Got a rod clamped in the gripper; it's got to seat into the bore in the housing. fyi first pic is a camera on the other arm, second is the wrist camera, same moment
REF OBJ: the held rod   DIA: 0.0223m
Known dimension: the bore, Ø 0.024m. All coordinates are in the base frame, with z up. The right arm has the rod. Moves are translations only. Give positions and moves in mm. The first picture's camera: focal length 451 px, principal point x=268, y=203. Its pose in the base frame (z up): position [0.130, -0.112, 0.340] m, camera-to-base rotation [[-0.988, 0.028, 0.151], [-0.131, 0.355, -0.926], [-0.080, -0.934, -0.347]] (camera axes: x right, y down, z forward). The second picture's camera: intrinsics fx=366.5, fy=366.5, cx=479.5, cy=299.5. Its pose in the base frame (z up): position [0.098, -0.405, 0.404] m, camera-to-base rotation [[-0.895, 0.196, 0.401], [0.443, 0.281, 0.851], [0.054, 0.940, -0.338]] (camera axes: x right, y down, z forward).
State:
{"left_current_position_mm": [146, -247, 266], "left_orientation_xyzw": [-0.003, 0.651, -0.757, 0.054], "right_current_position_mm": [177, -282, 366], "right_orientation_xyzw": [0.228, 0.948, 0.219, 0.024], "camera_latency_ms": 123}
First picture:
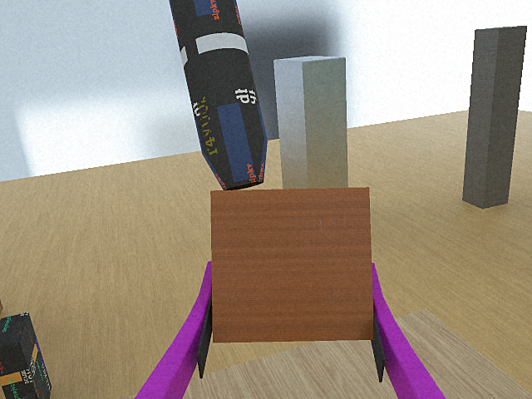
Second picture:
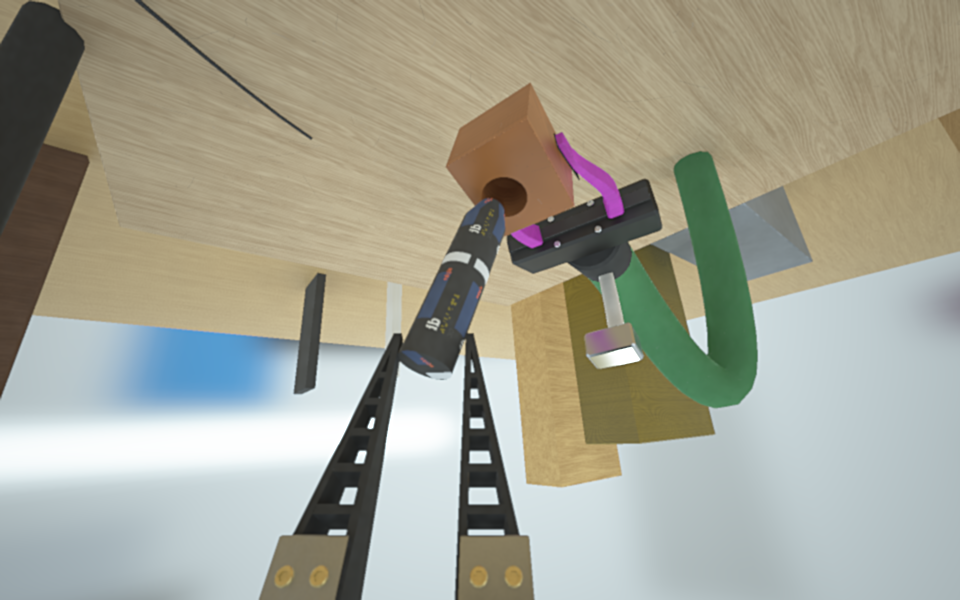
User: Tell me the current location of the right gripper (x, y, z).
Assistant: [177, -282, 366]
